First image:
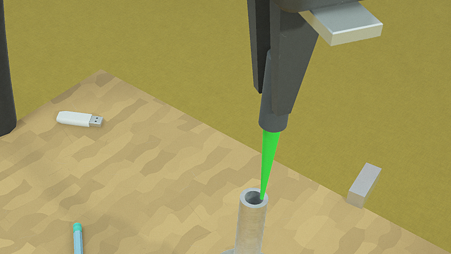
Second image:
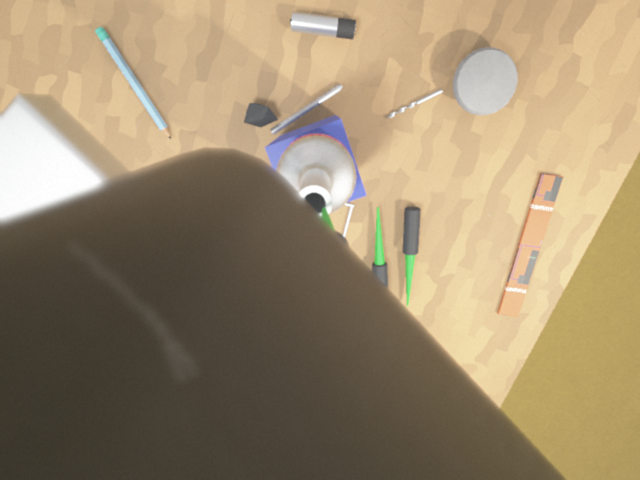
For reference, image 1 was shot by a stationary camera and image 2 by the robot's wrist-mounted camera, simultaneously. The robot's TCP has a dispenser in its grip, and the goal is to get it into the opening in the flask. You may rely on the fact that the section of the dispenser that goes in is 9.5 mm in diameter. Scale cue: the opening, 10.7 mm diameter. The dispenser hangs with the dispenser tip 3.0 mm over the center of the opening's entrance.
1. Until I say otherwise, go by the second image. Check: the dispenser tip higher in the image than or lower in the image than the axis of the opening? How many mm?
lower, 1.9 mm
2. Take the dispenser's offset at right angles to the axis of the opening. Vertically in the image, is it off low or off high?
Low
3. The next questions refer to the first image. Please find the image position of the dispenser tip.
(261, 198)
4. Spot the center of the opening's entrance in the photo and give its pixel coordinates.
(254, 197)
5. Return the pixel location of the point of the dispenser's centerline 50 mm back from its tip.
(271, 129)
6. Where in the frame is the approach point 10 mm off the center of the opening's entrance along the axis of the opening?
(255, 184)
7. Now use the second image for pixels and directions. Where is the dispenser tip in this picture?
(324, 209)
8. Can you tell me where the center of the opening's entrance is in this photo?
(314, 203)
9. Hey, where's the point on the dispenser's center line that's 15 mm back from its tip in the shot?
(325, 218)
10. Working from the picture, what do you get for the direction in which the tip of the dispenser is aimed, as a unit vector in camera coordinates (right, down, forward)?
[-0.01, -0.32, 0.95]
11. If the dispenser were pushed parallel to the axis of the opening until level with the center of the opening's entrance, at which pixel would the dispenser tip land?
(324, 208)
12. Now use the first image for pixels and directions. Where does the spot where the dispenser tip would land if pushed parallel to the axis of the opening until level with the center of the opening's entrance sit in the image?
(261, 202)
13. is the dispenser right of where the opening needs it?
yes
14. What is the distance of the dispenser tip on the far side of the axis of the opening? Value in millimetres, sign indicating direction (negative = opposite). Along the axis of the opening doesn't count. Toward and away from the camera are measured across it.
-2.7
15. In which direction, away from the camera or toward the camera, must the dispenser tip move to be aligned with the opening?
away
